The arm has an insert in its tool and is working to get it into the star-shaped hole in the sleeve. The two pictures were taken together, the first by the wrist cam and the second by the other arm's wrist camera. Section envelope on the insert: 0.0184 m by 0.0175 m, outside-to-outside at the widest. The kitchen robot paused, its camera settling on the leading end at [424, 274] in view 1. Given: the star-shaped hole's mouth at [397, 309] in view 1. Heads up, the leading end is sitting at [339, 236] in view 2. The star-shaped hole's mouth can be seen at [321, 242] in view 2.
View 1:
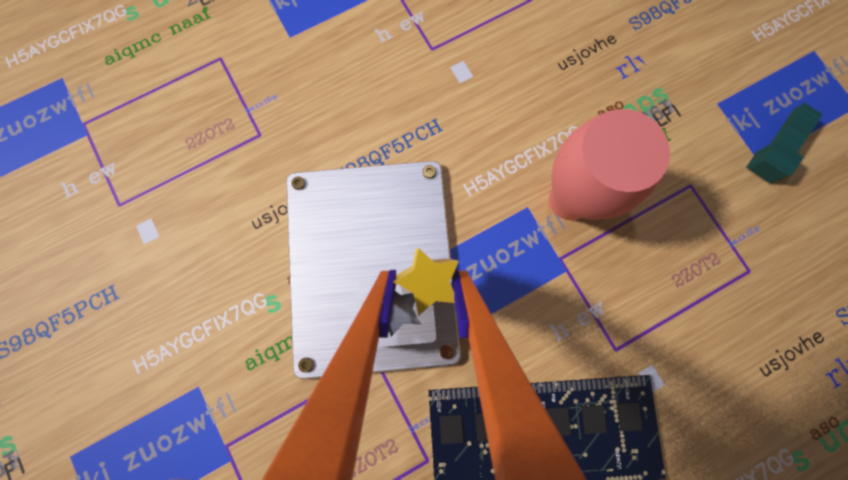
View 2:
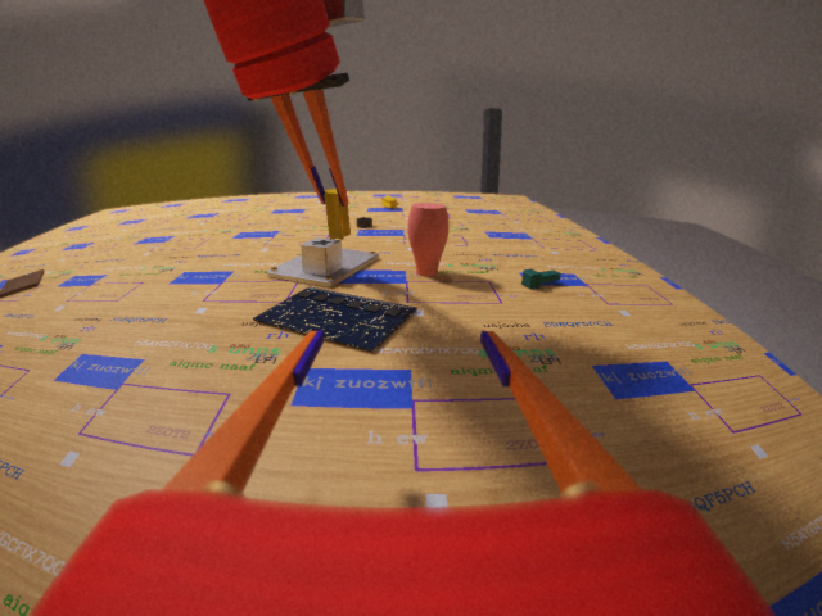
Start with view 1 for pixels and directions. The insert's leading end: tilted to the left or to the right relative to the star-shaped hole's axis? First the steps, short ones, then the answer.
Leading end at [424, 274]
30 mm back along its center line: [428, 279]
If it were straight, that would be at [424, 262]
The difference has a component of 3.8 px to the right
At about 3.47 px/mm, that's 3.8 / 3.47 = 1.1 mm
Its back end leans asin(1.1 / 30) = 2° that way, so its leading end points to the left
Answer: left
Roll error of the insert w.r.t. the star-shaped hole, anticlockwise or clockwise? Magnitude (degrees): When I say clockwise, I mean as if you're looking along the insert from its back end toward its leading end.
5 deg clockwise
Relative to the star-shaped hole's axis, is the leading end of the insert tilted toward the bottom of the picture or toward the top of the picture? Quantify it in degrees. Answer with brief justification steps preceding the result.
Leading end at [424, 274]
30 mm back along its center line: [428, 279]
If it were straight, that would be at [424, 262]
The difference has a component of 17.3 px toward the bottom of the picture
At about 3.45 px/mm, that's 17.3 / 3.45 = 5.0 mm
Its back end leans asin(5.0 / 30) = 10° that way, so its leading end points toward the top of the picture
Answer: 10 deg up
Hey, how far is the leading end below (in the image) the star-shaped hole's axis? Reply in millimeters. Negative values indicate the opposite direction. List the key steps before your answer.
Leading end at [424, 274], star-shaped hole at [397, 309]
Gap along the axis ≈ 3.8 mm
Pushed straight in, it lands at [424, 275]
Its miss has a component of 34.1 px toward the top of the picture
Scale that way ≈ 2.81 px/mm
Offset = 34.1 / 2.81 = 12.1 mm
Answer: -12.1
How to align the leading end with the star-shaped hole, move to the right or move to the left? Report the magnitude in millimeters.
9.5 mm left
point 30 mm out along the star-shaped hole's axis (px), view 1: [391, 305]
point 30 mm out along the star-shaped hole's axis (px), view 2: [319, 206]
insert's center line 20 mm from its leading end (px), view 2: [336, 213]
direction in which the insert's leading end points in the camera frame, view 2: [0.04, 0.84, 0.55]
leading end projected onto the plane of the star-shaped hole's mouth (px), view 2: [339, 240]
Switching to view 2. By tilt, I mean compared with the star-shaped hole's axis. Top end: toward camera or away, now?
toward
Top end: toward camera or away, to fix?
away
